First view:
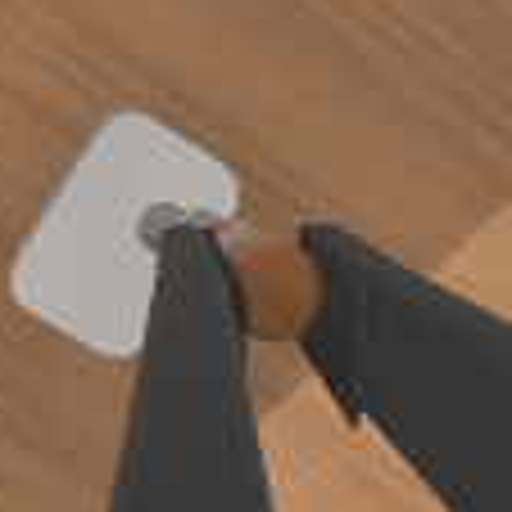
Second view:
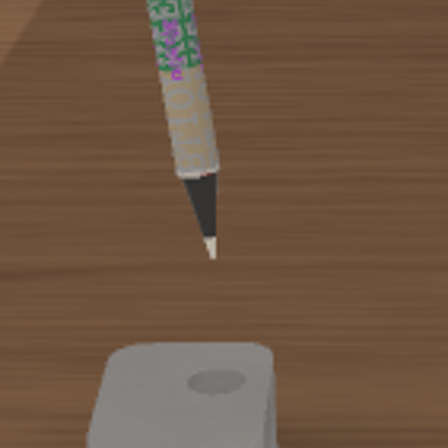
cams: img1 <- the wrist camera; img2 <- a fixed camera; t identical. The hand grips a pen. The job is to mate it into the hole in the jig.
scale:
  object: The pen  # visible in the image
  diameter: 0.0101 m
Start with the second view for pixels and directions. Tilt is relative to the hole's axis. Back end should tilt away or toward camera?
toward

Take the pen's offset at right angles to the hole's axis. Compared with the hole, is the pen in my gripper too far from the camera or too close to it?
It's too far from the camera.

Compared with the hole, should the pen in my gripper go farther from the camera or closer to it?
It should go closer to the camera.

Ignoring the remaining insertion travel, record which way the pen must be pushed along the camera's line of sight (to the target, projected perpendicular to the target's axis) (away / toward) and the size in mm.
Toward, 6.8 mm

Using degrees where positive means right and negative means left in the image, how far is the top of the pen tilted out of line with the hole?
-6°
